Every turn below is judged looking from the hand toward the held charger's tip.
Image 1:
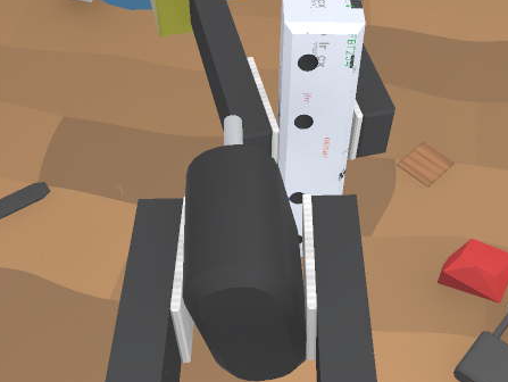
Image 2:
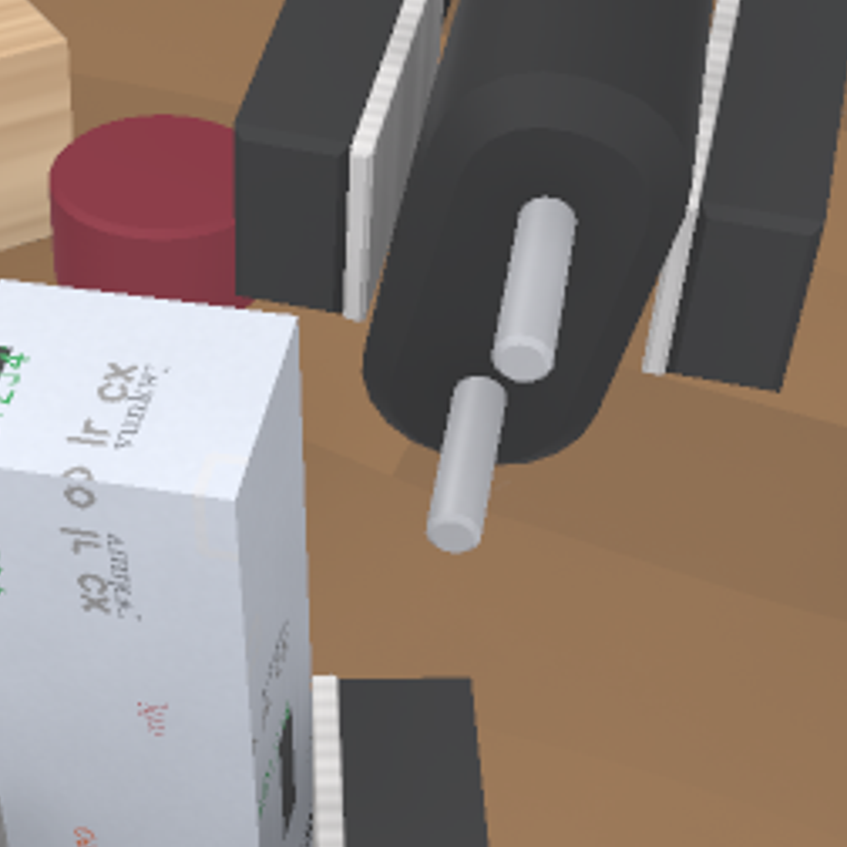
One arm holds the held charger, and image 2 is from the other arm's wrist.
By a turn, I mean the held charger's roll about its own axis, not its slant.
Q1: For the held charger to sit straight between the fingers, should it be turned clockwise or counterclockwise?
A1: clockwise

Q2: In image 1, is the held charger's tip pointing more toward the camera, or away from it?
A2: away

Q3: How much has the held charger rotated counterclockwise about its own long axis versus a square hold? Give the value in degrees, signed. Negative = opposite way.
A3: 11
